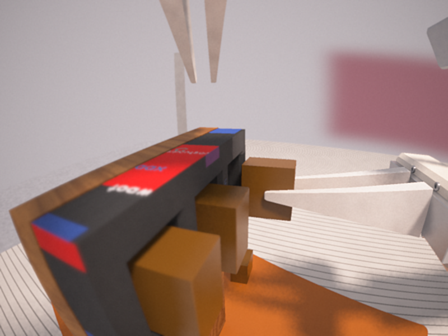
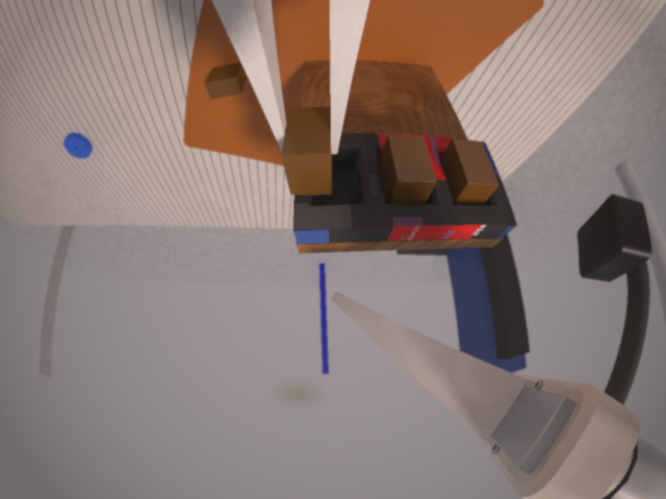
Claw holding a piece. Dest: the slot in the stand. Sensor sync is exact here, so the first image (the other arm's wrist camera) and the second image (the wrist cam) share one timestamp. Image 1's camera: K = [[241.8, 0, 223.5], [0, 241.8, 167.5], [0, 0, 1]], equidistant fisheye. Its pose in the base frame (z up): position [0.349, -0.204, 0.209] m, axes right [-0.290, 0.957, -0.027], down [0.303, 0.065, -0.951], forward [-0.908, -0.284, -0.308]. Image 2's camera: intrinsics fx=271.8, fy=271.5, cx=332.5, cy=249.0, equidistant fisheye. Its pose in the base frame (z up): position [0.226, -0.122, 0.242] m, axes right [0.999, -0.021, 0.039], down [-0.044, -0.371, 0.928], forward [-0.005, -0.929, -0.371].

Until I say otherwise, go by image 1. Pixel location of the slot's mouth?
(236, 192)
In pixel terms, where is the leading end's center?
(245, 185)
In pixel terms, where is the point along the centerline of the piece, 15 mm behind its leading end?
(269, 187)
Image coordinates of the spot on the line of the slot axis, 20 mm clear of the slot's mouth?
(271, 196)
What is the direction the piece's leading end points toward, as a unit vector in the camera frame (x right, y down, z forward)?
[-0.95, -0.07, 0.30]
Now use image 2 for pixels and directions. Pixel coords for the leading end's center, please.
(312, 170)
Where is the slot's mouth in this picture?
(336, 172)
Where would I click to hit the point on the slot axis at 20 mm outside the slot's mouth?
(336, 146)
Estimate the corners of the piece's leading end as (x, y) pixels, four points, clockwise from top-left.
(295, 148), (331, 148), (331, 194), (290, 195)
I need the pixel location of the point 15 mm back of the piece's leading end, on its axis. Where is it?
(310, 150)
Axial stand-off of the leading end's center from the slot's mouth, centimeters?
0.2 cm
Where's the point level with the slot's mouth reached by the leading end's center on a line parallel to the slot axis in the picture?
(312, 172)
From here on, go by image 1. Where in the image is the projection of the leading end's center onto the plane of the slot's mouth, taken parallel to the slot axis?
(241, 185)
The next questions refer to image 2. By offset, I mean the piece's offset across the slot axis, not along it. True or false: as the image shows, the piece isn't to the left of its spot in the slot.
False
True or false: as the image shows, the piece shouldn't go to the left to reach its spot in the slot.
True
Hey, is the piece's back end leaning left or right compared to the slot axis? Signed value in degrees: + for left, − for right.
0
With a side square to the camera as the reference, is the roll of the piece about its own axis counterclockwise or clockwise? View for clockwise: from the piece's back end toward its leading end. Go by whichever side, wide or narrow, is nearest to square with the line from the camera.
clockwise
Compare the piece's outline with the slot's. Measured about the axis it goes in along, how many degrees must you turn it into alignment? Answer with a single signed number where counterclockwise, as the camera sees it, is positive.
+2 degrees
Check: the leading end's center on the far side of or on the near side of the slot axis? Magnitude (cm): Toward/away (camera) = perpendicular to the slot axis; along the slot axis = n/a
0.1 cm to the far side
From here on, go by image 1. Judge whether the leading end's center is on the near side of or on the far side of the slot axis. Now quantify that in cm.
1.2 cm to the far side
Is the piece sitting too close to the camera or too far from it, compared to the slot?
Too far
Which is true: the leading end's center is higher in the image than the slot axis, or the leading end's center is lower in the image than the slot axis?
higher
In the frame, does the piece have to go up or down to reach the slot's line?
It has to go down in the frame.
